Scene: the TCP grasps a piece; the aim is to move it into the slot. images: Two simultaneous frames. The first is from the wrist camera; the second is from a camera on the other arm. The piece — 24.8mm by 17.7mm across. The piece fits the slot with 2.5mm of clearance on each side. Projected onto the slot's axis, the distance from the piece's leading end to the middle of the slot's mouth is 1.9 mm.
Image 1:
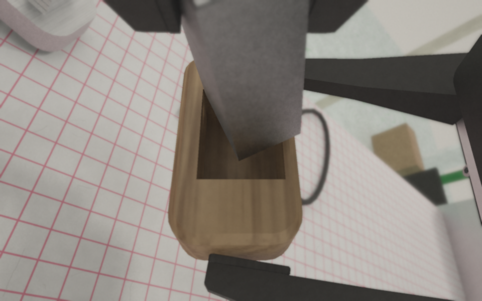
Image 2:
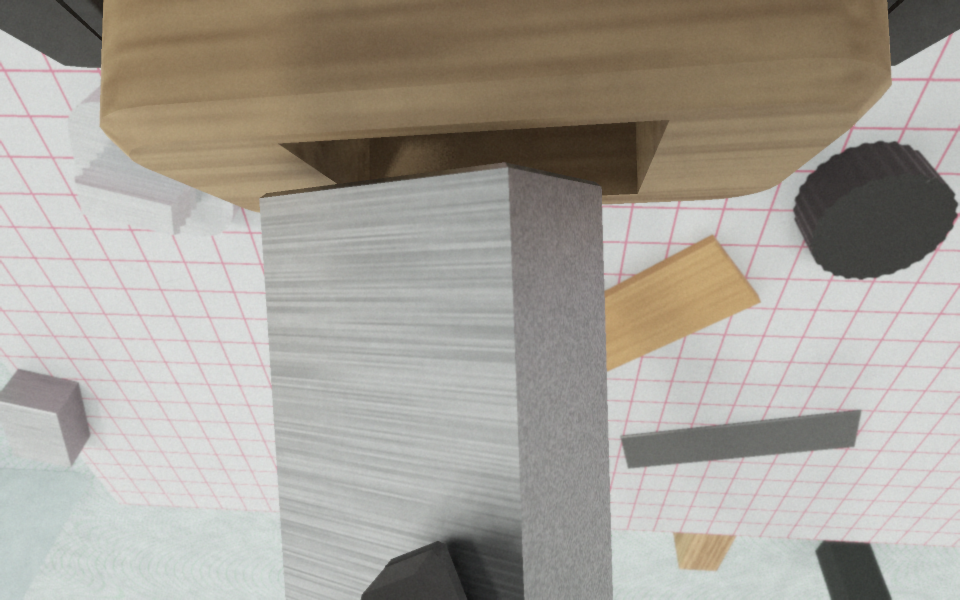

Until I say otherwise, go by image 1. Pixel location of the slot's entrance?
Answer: [240, 130]

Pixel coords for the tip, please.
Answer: [250, 114]

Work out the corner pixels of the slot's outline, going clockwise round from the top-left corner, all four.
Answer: [202, 89], [278, 89], [285, 179], [196, 179]

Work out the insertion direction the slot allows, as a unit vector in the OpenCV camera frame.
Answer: [-0.01, 0.51, 0.86]

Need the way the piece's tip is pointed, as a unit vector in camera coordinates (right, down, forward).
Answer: [0.13, 0.49, 0.86]

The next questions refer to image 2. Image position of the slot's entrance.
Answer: [485, 172]

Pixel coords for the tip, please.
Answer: [433, 187]

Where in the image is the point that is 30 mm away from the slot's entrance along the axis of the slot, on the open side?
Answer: [489, 503]

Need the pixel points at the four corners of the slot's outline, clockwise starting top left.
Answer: [277, 143], [669, 119], [637, 193], [369, 205]

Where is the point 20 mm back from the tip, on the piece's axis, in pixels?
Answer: [443, 408]

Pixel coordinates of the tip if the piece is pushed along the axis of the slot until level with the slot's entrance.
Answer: [433, 166]

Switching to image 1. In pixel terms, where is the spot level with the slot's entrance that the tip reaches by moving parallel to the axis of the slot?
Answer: [250, 117]

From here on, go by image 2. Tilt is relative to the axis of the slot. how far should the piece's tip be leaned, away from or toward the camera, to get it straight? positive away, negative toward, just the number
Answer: +8.0°

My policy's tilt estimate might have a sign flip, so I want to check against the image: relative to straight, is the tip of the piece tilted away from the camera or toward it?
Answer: The tip is tilted toward the camera.

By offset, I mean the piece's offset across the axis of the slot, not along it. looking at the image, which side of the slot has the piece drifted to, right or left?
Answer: left

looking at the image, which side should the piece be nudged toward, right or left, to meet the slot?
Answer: right

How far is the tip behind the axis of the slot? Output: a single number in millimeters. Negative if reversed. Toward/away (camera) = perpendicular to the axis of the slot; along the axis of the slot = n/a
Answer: -1.9

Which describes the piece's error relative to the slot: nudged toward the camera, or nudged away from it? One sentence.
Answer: It's nudged toward the camera.

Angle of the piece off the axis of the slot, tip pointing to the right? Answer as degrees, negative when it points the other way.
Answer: -2.0

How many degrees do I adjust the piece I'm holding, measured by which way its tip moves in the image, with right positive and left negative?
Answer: 2.0°

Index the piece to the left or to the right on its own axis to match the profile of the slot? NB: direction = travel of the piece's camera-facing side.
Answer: Right

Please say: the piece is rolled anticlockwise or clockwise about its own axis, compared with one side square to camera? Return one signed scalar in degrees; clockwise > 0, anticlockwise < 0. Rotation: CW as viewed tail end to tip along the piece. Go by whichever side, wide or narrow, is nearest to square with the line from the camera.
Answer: -35.2

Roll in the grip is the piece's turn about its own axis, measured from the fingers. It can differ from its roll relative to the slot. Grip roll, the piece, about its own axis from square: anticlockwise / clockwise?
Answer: Anticlockwise

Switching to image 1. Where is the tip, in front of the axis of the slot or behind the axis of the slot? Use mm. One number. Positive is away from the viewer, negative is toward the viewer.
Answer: 4.5

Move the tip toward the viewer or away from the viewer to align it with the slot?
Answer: Toward
